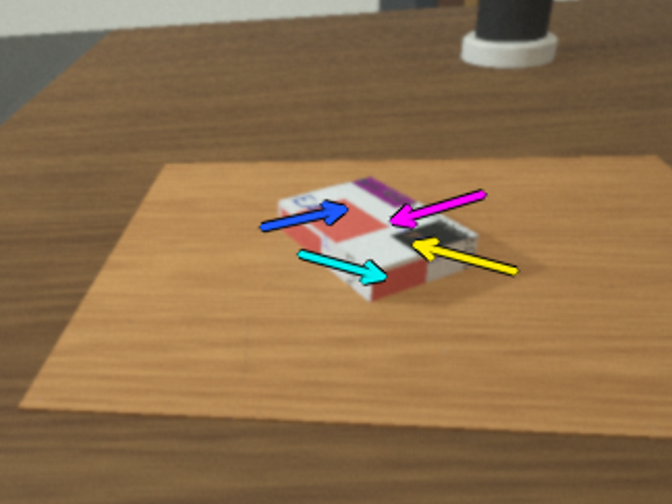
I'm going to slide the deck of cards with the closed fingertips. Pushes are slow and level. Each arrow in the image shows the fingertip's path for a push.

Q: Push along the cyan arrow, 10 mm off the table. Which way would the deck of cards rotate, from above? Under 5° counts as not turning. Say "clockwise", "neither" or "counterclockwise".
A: counterclockwise
